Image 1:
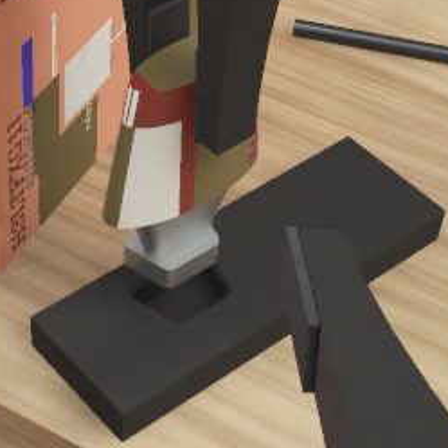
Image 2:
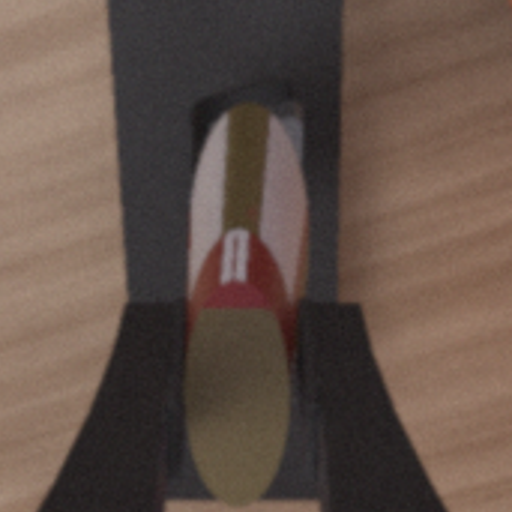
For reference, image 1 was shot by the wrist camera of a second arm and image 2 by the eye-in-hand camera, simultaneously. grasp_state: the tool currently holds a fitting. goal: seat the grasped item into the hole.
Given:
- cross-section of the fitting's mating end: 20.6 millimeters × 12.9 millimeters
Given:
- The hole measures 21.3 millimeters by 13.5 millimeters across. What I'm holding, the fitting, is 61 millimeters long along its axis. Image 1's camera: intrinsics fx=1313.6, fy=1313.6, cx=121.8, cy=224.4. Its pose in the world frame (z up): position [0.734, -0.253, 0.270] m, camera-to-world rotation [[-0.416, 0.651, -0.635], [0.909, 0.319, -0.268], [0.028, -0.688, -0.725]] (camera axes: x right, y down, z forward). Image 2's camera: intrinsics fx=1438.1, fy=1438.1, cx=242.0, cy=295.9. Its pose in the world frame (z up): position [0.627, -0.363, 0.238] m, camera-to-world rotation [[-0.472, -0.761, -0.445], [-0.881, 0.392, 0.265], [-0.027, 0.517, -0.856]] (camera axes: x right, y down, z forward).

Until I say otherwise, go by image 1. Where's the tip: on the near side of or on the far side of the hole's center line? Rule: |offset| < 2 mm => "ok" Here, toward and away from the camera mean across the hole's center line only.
ok
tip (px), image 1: (173, 270)
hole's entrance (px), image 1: (185, 289)
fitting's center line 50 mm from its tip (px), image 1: (189, 103)
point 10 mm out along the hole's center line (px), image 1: (188, 259)
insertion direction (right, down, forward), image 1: [-0.03, 0.69, 0.72]
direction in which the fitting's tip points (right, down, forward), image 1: [-0.03, 0.68, 0.74]
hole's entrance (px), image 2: (242, 150)
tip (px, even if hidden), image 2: (256, 154)
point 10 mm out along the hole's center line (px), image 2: (240, 180)
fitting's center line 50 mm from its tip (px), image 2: (241, 341)
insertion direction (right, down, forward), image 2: [0.03, -0.52, 0.86]
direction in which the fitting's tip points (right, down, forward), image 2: [0.04, -0.51, 0.86]
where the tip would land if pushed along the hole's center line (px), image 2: (257, 137)
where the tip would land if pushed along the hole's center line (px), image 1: (172, 287)
